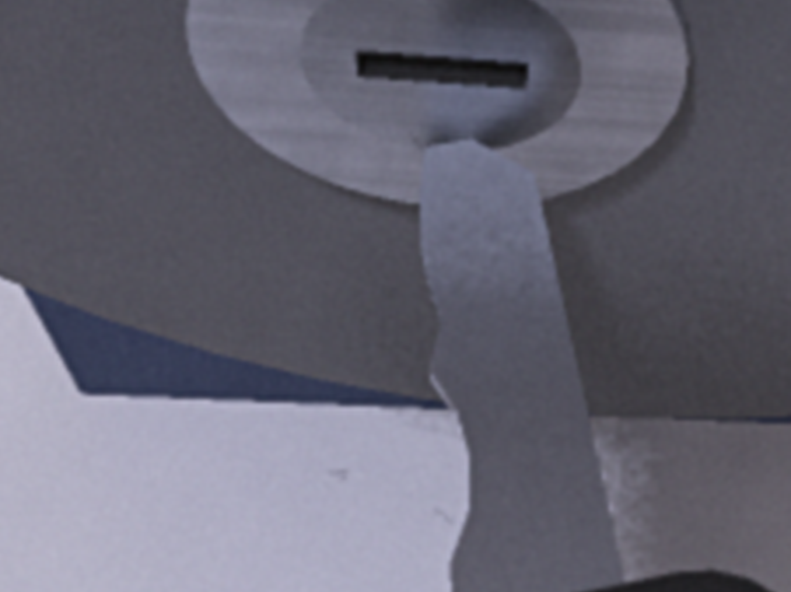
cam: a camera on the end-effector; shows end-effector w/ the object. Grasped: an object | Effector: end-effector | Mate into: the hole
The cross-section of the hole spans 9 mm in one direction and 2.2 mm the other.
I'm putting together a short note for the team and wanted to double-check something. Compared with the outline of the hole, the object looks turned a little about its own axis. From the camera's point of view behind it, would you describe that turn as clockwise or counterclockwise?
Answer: Counterclockwise
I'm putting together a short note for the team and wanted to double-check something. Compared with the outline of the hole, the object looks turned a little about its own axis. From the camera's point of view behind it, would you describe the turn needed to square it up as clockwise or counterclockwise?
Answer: Clockwise
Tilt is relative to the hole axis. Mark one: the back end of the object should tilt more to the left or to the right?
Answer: left
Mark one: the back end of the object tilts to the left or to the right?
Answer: right
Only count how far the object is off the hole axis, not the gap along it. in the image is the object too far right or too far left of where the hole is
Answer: too far right
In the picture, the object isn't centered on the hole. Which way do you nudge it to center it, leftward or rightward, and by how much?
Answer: Leftward, 0.7 mm
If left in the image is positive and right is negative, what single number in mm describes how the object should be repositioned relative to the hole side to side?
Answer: +0.7 mm
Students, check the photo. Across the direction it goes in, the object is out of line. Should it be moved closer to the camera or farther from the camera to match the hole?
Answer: Closer
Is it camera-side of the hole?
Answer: No.
